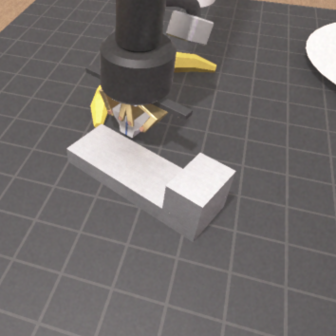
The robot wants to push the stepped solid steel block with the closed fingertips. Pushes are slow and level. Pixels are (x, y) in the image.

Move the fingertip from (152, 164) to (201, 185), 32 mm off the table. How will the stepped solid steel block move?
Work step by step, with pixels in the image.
In the image, it goes mostly right.
The center of mass is at (156, 179). Projected to the push's height, it's at (157, 166).
The push's line passes through the center of mass.
Pushing right, through the center of mass, slides it with almost no turn.
Answer: It slides along with almost no turn.
